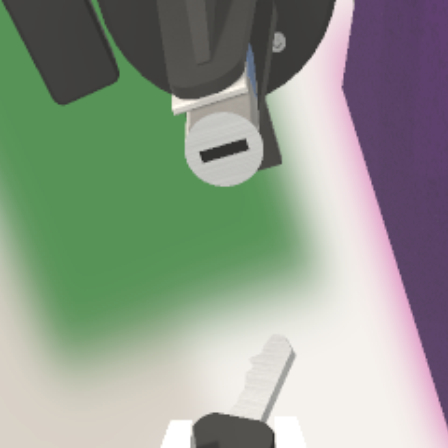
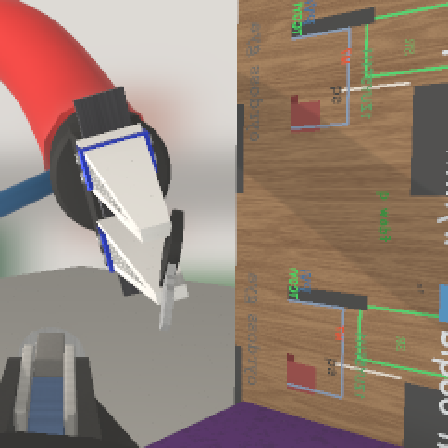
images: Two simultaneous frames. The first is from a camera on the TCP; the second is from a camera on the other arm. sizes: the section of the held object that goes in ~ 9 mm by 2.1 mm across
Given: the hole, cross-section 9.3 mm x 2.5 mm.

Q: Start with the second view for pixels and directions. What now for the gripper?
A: Swing the held object's rear end 15 deg to the left and 27 deg away from the viewer, pivoting on its tip. Roll it 8 deg clockwise, as seen from its rear end. Move the held object 2.76 cm to the left and 0.72 cm toward the viewer. Then push it straight in.
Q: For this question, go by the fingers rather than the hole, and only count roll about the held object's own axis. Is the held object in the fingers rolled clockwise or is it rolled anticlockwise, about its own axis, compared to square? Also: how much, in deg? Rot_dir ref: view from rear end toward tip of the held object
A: Anticlockwise, 26 deg
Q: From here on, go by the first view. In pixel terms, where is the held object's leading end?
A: (280, 337)
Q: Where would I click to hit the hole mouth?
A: (224, 150)
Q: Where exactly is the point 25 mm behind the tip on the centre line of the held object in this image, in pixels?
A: (230, 447)
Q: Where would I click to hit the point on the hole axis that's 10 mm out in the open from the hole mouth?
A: (224, 179)
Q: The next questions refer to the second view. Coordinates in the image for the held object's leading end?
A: (165, 327)
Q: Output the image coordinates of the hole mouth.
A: (51, 359)
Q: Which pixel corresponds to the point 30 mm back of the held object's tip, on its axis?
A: (172, 245)
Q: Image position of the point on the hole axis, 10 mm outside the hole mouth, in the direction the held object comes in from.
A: (52, 340)
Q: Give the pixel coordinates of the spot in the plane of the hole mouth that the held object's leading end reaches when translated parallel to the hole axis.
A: (182, 370)
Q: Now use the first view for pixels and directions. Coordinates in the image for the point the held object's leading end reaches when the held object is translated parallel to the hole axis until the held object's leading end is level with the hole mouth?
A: (274, 264)
